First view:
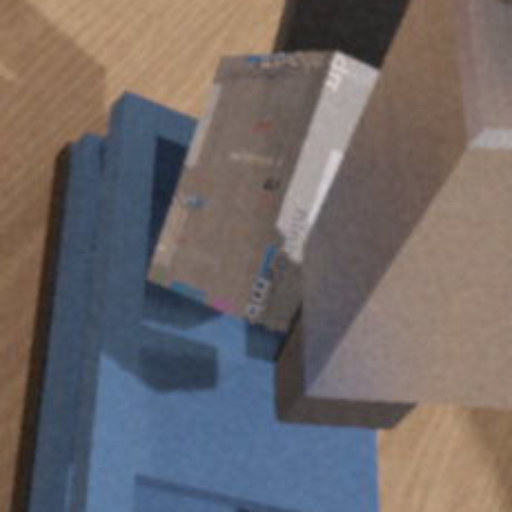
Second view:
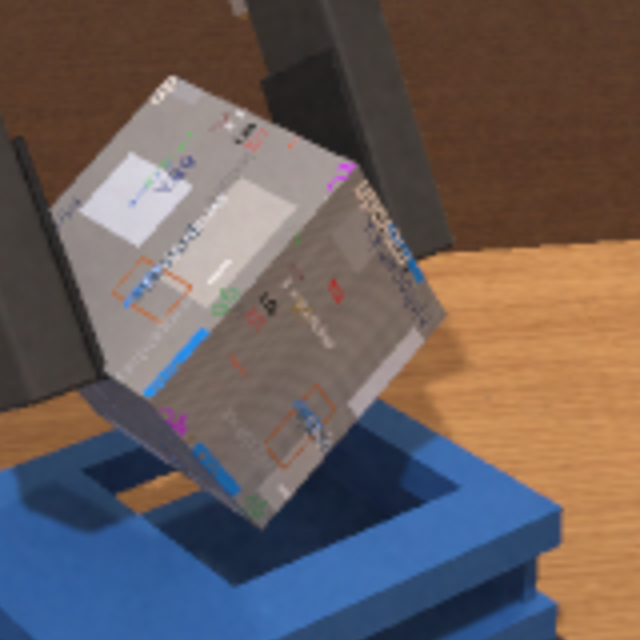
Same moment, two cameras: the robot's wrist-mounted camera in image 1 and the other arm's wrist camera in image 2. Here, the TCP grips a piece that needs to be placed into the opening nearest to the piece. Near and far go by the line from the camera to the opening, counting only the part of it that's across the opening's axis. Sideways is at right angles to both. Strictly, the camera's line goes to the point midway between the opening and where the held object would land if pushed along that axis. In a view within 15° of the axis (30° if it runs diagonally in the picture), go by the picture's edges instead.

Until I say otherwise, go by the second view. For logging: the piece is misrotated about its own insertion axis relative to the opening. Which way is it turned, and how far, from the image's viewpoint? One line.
counterclockwise 2 degrees
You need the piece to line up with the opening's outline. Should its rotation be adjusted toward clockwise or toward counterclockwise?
It should be adjusted toward clockwise.
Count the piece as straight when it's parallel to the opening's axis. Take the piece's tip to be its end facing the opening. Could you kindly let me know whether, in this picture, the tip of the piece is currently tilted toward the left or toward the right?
The tip is tilted toward the right.
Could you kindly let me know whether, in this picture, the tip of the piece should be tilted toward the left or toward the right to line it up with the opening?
The tip should be tilted toward the left.
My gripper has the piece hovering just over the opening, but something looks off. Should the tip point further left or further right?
Further left.
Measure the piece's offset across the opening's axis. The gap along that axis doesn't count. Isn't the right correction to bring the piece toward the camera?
Yes
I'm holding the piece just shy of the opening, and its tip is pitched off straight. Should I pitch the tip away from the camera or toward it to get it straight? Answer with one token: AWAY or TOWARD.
TOWARD
